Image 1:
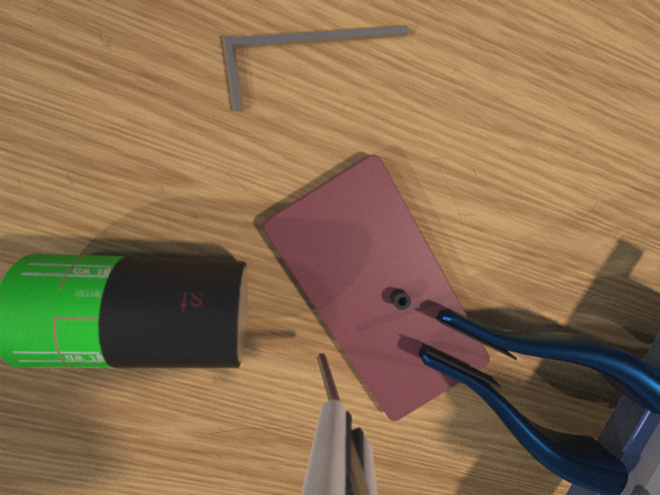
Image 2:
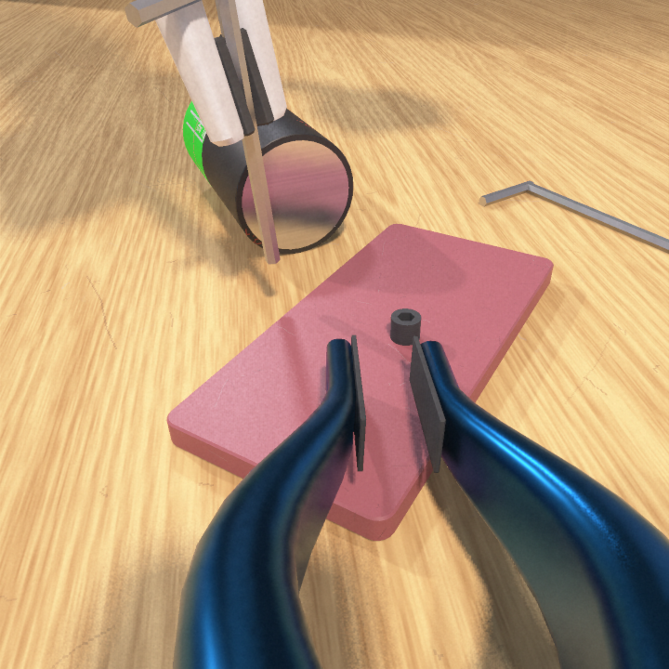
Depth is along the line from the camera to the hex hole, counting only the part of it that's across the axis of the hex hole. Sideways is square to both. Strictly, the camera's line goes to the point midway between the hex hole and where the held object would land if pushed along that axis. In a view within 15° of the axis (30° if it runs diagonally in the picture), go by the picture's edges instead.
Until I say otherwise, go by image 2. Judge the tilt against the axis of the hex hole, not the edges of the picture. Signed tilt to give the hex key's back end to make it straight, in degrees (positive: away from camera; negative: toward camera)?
+6.4°

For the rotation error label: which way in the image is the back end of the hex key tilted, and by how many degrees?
Left, 3.8°

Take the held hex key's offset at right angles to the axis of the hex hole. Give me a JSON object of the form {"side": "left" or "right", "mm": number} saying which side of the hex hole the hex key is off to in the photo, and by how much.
{"side": "left", "mm": 28.2}

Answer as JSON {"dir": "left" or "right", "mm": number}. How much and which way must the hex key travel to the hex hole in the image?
{"dir": "right", "mm": 28.2}

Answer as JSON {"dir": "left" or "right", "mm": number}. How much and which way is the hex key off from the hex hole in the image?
{"dir": "left", "mm": 28.2}

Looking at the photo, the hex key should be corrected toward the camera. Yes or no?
Yes

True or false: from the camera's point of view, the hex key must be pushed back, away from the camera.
False

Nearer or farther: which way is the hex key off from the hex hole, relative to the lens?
Farther
